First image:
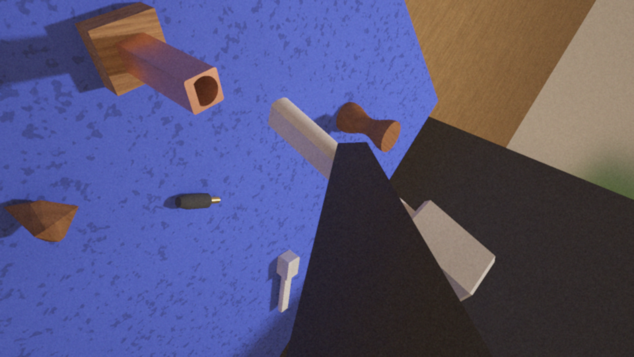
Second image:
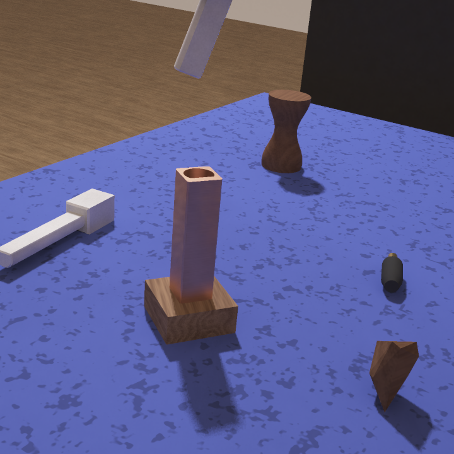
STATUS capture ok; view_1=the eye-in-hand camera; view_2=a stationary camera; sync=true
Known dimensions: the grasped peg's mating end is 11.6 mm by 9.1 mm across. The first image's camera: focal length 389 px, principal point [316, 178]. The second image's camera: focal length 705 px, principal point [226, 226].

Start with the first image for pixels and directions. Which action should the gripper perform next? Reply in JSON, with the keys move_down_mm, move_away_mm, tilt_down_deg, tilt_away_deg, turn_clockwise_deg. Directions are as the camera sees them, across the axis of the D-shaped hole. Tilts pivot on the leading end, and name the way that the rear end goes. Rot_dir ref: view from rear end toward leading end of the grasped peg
{"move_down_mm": 6.3, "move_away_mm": 4.3, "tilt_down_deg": -13, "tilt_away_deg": -15, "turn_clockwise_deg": -2}

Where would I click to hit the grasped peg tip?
[275, 109]

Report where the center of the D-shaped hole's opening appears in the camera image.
[205, 91]

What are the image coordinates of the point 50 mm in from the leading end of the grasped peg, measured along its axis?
[382, 207]

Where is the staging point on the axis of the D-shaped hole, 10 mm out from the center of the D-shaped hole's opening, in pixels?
[219, 99]

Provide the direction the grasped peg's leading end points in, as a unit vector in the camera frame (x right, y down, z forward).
[-0.71, -0.66, 0.25]

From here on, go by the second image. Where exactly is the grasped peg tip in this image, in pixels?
[186, 73]

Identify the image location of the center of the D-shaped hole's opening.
[198, 173]

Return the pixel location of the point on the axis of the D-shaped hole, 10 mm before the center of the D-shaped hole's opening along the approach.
[200, 151]

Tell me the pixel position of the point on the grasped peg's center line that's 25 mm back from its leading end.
[211, 12]

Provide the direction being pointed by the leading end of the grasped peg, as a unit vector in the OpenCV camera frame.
[-0.39, 0.88, 0.26]

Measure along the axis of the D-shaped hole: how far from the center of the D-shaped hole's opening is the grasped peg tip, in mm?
42 mm

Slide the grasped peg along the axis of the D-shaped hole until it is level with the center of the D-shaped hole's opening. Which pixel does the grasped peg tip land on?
[181, 173]

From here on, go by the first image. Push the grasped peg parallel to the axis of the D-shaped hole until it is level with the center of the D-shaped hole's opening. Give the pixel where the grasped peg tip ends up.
[204, 73]
